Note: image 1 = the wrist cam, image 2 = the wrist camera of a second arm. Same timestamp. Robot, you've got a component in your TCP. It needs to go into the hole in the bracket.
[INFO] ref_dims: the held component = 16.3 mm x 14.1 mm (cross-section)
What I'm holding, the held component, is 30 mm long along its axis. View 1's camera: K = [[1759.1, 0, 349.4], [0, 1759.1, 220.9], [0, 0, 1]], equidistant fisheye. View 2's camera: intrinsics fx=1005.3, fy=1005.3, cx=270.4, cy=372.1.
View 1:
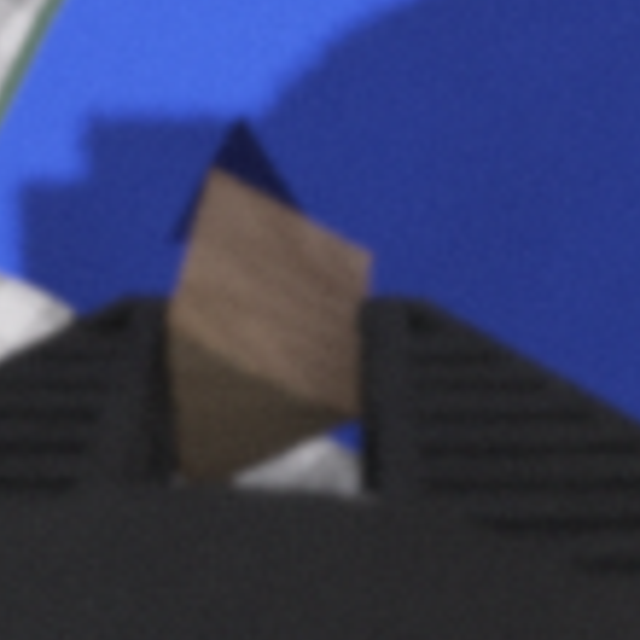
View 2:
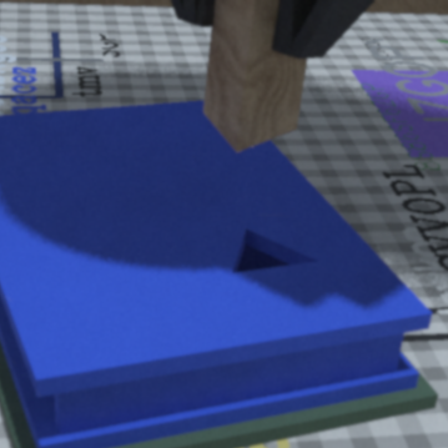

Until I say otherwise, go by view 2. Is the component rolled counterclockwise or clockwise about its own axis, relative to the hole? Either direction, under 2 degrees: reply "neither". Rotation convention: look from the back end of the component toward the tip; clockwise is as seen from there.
counterclockwise
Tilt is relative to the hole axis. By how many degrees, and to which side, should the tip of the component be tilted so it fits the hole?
3° to the right
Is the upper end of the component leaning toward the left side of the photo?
No
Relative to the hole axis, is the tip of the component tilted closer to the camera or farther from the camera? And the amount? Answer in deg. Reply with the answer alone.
closer, 1 degree
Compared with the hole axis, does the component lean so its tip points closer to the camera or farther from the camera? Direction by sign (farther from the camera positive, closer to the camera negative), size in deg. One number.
-1
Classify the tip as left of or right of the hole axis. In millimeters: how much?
left, 5 mm
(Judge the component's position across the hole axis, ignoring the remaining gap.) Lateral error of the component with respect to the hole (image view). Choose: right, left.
Left
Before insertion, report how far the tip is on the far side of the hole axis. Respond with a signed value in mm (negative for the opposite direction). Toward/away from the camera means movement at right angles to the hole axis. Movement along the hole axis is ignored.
-1
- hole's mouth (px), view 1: (242, 199)
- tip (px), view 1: (267, 251)
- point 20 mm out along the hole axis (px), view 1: (227, 274)
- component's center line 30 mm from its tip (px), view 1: (234, 417)
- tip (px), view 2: (245, 132)
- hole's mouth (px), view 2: (265, 253)
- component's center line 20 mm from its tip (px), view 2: (260, 11)
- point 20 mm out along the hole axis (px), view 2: (275, 151)
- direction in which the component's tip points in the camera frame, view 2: [-0.13, 0.81, 0.57]
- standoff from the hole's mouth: 23 mm
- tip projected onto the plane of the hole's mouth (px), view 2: (236, 252)
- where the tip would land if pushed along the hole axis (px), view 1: (280, 167)
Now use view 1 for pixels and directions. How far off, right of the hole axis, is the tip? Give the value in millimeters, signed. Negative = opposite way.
3
